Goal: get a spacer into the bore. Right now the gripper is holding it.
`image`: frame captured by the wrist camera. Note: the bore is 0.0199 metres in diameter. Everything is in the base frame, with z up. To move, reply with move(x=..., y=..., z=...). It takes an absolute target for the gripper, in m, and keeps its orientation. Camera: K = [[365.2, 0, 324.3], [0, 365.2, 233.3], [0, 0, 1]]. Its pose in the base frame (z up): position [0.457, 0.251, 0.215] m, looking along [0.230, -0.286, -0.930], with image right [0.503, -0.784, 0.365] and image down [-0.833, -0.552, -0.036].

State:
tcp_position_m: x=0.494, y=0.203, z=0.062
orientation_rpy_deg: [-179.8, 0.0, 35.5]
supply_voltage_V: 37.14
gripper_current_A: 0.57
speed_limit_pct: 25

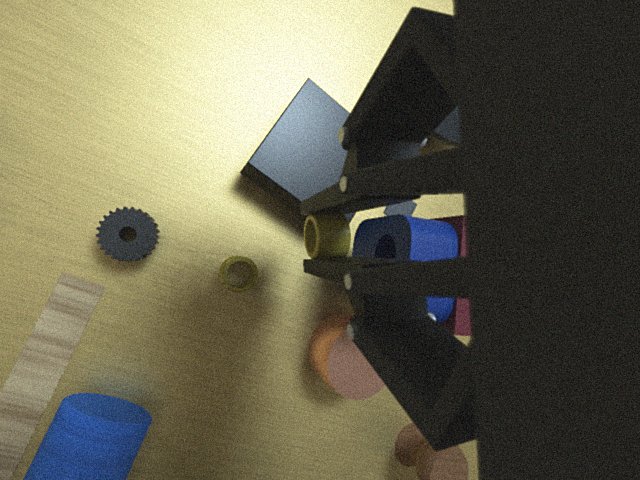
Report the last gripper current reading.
0.57 A
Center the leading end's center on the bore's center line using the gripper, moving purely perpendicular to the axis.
move(x=0.489, y=0.200, z=0.059)
